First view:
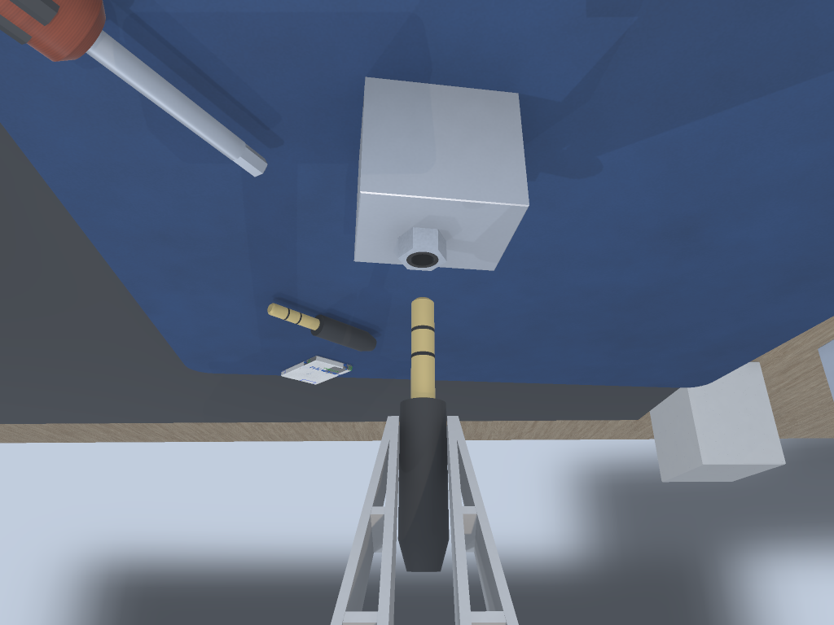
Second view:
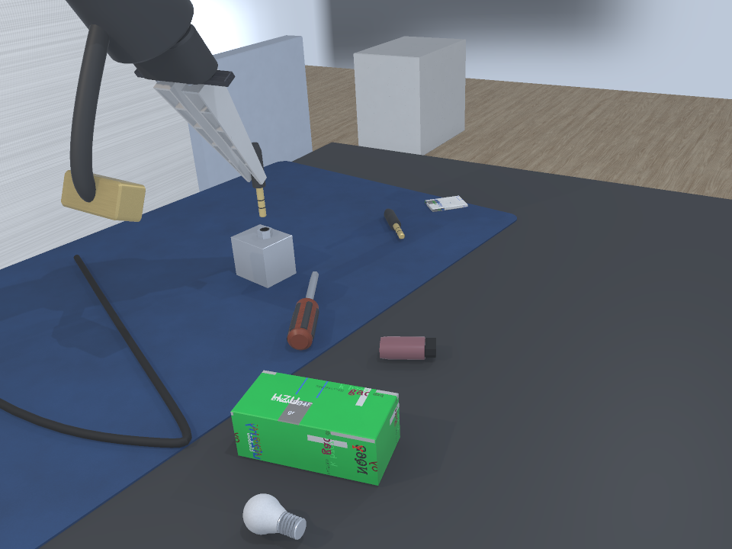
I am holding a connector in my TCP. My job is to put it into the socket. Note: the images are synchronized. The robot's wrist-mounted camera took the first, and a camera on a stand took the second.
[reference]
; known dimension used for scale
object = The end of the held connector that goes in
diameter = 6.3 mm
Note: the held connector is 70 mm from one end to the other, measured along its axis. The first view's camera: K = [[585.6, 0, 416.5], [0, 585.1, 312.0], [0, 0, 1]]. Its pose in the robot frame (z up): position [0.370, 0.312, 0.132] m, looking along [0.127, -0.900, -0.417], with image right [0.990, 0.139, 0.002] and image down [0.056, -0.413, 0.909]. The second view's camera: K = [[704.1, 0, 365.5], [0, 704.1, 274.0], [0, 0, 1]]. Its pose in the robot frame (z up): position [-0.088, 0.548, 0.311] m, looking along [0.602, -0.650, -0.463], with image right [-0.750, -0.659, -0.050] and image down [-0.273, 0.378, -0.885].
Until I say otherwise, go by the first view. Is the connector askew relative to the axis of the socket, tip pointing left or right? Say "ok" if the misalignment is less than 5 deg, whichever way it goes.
ok
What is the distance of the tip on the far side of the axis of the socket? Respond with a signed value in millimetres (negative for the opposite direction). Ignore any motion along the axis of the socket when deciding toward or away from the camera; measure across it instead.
0.1
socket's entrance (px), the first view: (422, 259)
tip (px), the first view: (422, 300)
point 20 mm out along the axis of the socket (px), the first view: (422, 322)
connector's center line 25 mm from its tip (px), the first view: (423, 385)
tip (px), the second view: (263, 216)
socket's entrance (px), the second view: (264, 229)
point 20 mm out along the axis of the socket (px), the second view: (262, 209)
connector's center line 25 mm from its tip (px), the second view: (259, 191)
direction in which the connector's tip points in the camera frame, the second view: [0.05, 0.88, 0.47]
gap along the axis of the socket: 13.1 mm
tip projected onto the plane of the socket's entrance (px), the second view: (264, 229)
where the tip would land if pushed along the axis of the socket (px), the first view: (422, 260)
